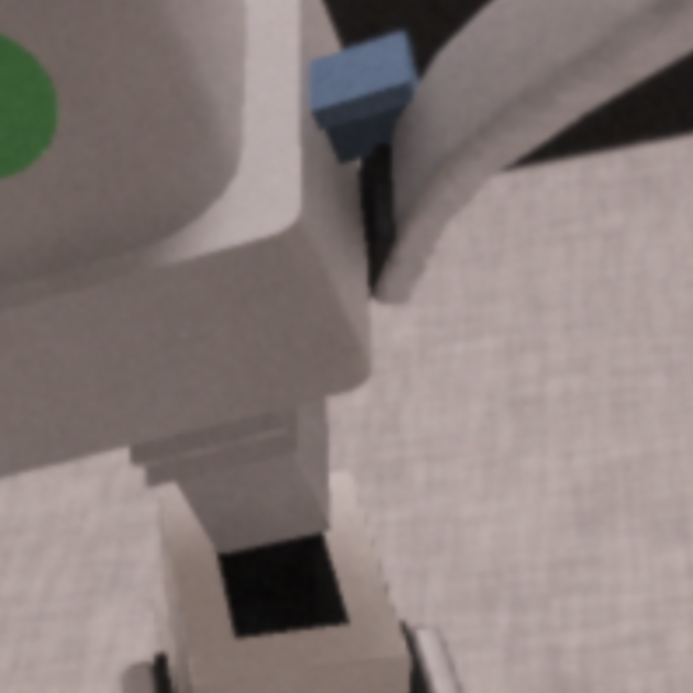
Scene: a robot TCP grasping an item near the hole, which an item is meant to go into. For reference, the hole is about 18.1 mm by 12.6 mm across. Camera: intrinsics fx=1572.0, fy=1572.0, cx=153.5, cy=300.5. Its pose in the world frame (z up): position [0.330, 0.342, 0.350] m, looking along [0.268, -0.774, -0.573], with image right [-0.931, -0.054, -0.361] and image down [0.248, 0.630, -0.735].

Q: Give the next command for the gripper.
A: Tilt the item's tail end 20° to the right and 3° away from the viewer, pivoting on its tip. Turn it 12° anticlockwise, as seen from its tail end. Then slide it straight in.

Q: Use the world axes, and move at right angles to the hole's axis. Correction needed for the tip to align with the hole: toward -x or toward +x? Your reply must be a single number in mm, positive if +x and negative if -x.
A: 0.1

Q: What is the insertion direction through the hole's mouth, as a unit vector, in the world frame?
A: [0.31, 0.02, -0.95]

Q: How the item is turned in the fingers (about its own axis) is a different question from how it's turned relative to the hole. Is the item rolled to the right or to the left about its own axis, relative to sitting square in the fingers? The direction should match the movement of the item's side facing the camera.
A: Left

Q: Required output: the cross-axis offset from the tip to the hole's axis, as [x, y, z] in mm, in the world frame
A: [0.1, 0.0, 0.0]

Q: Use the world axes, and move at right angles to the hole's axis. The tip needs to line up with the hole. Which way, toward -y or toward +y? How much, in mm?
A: 0.0 mm
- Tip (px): [277, 480]
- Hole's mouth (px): [276, 569]
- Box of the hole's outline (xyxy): [208, 504, 350, 639]
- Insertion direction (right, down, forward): [0.05, 0.79, 0.61]
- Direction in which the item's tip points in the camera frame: [0.39, 0.70, 0.59]
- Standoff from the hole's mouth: 13.8 mm
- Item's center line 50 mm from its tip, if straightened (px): [275, 64]
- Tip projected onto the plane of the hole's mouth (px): [277, 569]
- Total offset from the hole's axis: 0.1 mm
